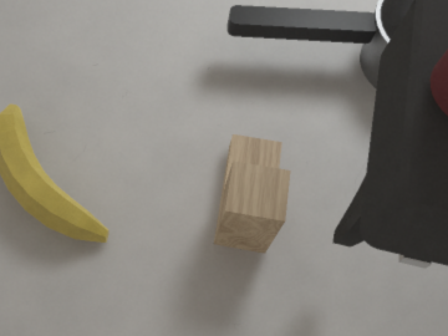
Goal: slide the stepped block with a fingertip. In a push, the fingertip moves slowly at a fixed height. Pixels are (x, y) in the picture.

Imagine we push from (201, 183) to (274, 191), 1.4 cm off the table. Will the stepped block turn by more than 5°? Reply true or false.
true
